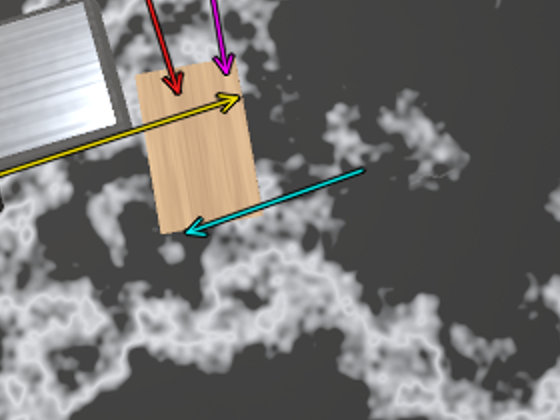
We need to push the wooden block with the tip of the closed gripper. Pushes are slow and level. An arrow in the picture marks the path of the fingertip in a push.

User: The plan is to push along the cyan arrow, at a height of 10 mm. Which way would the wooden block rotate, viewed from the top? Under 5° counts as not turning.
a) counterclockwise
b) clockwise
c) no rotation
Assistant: b
